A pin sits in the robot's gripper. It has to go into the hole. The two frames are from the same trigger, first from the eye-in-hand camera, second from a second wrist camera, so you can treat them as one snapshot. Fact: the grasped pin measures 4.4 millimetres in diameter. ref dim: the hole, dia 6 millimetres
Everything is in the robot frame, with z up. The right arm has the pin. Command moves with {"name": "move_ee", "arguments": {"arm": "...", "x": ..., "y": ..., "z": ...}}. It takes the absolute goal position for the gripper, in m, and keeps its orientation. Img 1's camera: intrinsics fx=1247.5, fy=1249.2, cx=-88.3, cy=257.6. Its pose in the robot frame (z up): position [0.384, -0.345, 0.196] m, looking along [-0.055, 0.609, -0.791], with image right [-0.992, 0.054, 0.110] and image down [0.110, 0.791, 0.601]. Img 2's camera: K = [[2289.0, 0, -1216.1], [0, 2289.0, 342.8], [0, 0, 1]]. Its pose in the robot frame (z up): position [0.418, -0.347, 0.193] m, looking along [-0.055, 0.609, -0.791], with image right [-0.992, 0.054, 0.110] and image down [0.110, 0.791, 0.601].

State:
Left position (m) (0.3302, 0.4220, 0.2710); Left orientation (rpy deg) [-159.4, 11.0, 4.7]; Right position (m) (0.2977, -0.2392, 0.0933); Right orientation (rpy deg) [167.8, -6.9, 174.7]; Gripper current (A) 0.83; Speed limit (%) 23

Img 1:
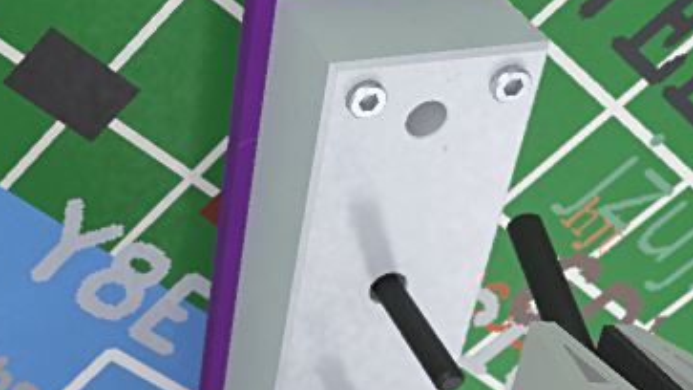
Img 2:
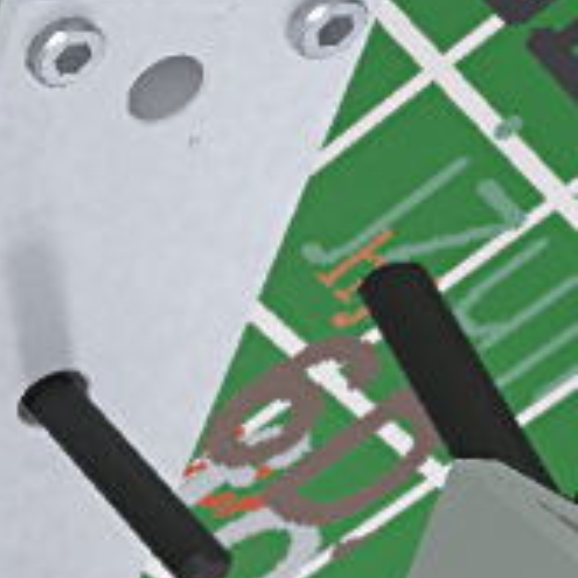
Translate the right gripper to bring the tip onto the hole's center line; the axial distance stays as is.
{"name": "move_ee", "arguments": {"arm": "right", "x": 0.3005, "y": -0.2410, "z": 0.0933}}
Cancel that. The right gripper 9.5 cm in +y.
{"name": "move_ee", "arguments": {"arm": "right", "x": 0.2977, "y": -0.1442, "z": 0.0933}}
